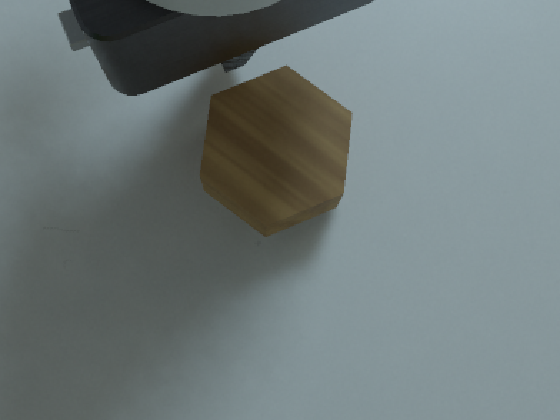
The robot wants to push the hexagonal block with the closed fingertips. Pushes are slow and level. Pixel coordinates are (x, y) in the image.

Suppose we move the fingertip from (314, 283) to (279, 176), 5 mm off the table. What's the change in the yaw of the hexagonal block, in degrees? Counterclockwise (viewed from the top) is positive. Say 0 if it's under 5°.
0
